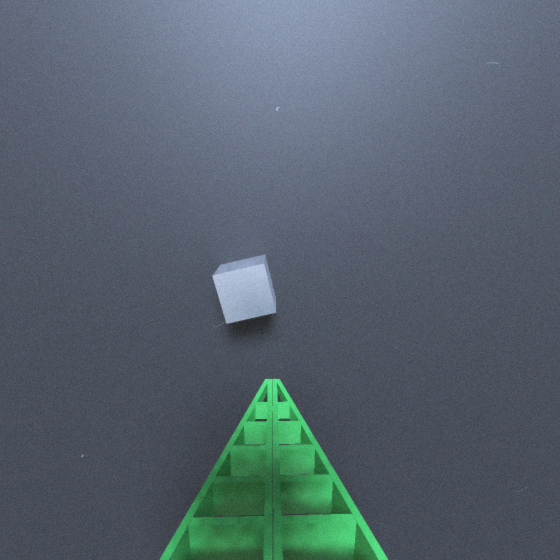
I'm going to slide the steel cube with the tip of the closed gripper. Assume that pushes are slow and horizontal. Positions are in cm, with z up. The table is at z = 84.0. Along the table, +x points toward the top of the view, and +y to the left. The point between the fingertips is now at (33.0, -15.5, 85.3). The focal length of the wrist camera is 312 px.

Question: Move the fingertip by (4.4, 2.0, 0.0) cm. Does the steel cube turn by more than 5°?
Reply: Yes

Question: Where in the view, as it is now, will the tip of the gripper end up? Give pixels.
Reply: (229, 300)

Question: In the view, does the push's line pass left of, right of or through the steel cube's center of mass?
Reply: Left of it

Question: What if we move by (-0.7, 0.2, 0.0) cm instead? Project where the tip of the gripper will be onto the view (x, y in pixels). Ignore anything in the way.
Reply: (268, 394)

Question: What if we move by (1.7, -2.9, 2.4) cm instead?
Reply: (342, 379)
